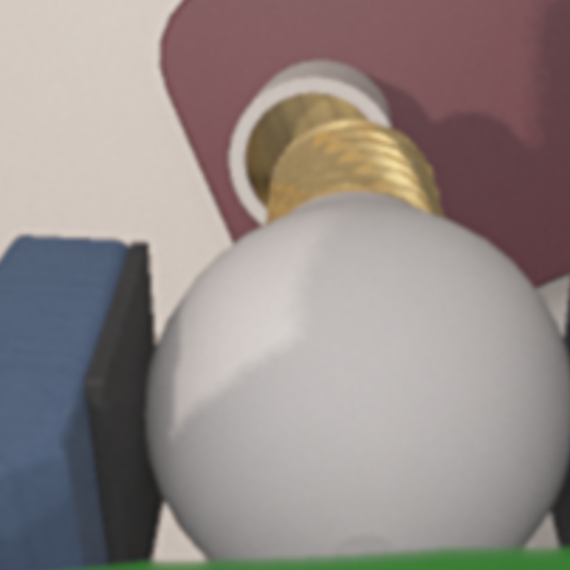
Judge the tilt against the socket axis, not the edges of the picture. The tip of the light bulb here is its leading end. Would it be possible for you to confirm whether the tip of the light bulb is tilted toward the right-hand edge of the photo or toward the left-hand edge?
It is tilted toward the left-hand edge.

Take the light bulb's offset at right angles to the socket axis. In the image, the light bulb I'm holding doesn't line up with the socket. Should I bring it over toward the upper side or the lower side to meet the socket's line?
lower

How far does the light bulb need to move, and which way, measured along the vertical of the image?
2.6 mm toward the bottom

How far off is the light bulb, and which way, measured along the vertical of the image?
2.6 mm toward the top

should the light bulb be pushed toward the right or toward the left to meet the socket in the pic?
toward the left

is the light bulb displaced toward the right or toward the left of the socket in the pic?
toward the right

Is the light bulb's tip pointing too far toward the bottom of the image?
No

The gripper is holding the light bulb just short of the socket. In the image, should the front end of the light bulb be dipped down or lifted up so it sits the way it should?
down

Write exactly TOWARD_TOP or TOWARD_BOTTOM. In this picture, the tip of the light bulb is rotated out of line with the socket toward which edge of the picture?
TOWARD_TOP
